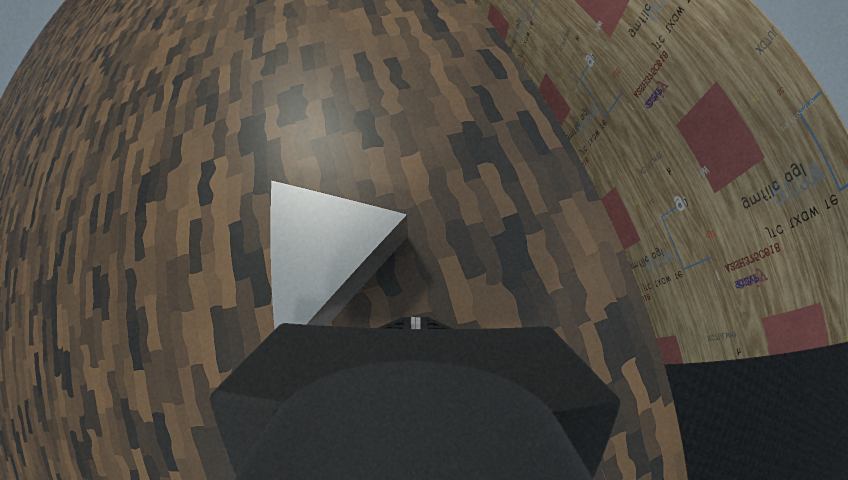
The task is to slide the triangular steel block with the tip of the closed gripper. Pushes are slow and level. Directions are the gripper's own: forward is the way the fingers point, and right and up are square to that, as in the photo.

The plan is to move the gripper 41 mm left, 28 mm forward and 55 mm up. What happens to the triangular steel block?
It slides, and turns counterclockwise by about 40° (seen from above).

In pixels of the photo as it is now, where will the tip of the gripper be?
[342, 204]

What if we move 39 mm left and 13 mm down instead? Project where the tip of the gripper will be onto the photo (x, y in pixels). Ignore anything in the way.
[338, 343]

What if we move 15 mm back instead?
[415, 333]

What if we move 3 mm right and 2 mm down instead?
[422, 325]

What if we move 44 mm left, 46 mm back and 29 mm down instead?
[307, 421]
